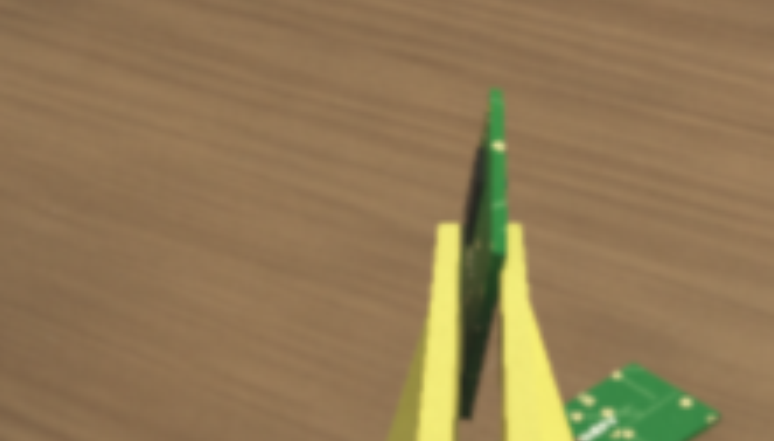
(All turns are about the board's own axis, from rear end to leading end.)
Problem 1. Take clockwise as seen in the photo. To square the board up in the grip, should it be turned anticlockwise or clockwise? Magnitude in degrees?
Anticlockwise, 10°
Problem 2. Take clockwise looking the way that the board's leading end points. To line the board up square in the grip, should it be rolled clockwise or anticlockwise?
Anticlockwise
